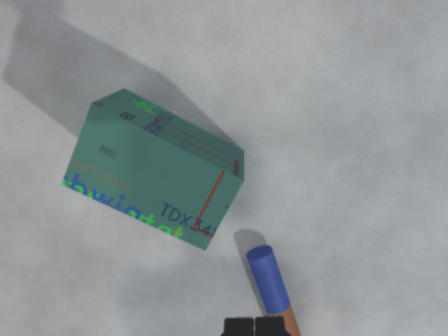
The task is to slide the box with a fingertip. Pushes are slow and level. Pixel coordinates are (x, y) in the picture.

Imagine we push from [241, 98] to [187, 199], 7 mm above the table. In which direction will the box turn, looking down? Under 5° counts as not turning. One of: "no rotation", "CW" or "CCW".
CW
